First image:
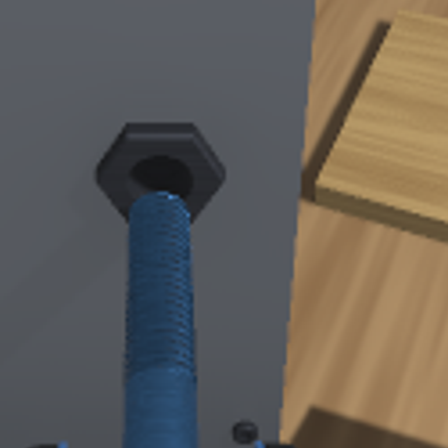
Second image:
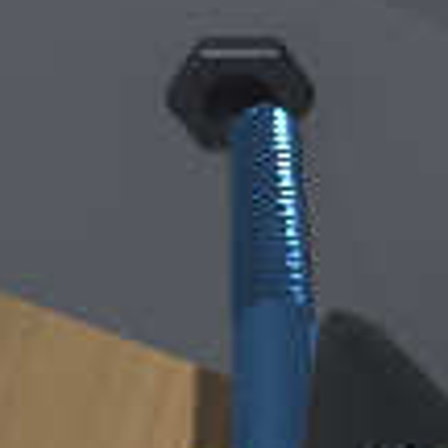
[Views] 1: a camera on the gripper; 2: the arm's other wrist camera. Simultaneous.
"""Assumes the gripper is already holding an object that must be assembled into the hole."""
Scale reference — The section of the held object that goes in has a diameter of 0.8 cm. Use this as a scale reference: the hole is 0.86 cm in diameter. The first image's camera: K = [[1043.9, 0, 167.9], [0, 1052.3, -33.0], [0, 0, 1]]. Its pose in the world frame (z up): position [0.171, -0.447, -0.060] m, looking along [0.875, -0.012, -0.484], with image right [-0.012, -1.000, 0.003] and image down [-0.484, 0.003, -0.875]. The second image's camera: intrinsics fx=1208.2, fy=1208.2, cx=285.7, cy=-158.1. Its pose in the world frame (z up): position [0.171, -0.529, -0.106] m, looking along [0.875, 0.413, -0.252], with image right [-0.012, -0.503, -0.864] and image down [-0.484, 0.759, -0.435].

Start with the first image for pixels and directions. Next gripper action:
Swing the object's tail end 2 degrees nearer to the camera, pivoting on its tip. Move the object 3.3 mm nearer to the camera. Then guide it straight in.
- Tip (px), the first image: [158, 213]
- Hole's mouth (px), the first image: [160, 182]
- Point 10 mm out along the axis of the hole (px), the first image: [160, 237]
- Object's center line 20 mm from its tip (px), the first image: [159, 343]
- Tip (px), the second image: [265, 130]
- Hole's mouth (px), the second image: [240, 104]
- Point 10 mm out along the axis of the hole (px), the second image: [238, 169]
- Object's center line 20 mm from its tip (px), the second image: [271, 275]
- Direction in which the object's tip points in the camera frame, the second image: [-0.05, -0.50, 0.87]
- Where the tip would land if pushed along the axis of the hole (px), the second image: [265, 116]
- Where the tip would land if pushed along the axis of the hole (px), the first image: [158, 202]
